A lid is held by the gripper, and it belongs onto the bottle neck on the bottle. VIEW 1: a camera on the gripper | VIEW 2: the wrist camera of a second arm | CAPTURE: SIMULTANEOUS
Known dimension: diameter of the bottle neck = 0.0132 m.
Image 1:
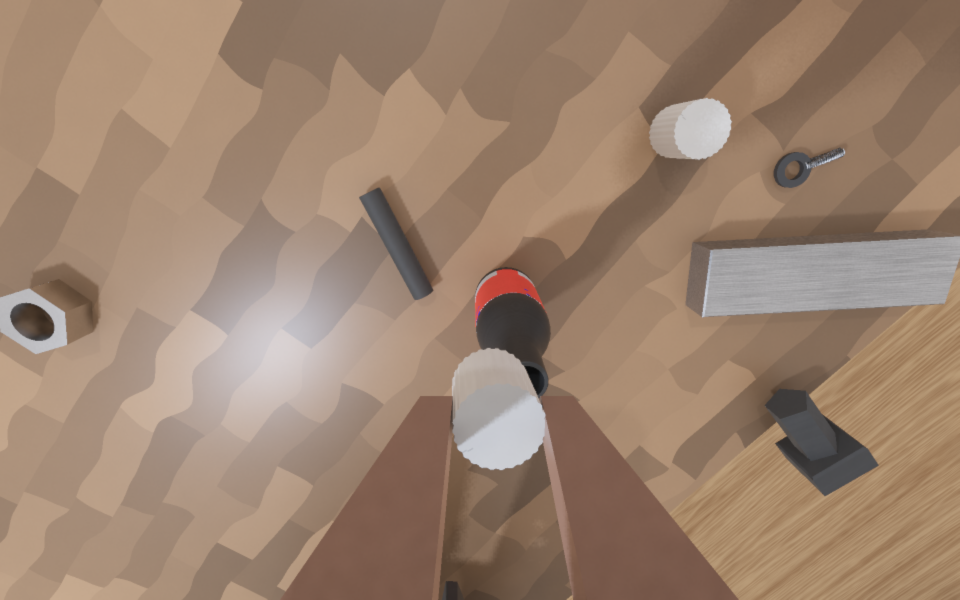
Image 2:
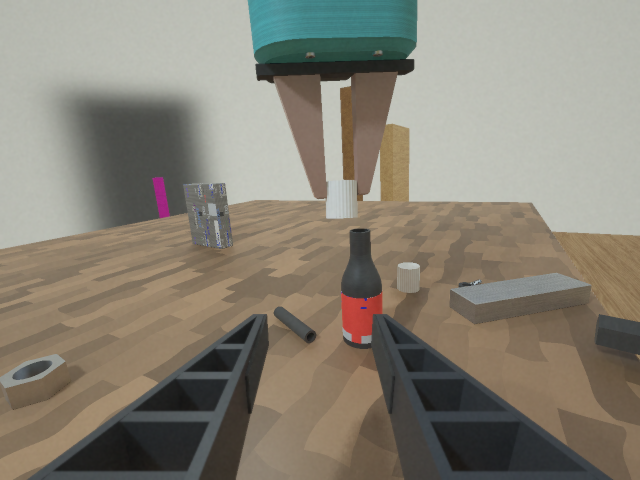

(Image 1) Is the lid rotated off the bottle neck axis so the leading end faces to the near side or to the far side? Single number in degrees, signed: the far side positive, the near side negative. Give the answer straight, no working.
7
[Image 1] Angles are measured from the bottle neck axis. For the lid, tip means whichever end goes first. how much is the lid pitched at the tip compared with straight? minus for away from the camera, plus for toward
-7°
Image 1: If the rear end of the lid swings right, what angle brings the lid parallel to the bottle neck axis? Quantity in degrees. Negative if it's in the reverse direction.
-4
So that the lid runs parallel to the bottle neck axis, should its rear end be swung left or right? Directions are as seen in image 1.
Left
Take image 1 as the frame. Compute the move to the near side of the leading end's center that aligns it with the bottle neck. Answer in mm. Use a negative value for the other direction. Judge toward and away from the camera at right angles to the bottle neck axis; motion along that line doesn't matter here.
-6.1
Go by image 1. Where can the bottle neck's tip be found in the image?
[525, 383]
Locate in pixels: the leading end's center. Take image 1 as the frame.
[490, 384]
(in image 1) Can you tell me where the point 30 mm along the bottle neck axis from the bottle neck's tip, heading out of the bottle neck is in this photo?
[541, 454]
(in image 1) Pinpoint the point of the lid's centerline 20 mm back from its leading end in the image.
[498, 422]
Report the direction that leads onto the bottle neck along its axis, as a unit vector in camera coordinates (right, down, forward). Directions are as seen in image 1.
[-0.02, -0.33, 0.94]
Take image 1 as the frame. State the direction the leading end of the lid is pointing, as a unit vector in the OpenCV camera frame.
[-0.06, -0.21, 0.98]
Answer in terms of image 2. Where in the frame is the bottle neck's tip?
[359, 230]
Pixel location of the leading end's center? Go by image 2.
[341, 217]
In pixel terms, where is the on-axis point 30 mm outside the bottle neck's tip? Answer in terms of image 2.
[358, 181]
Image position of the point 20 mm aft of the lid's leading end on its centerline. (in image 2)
[341, 185]
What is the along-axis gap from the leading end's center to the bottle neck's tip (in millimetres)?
8.2 mm
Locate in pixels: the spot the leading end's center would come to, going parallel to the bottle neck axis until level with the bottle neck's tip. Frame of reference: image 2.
[342, 230]
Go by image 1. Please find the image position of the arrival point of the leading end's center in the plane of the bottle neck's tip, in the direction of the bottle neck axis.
[489, 369]
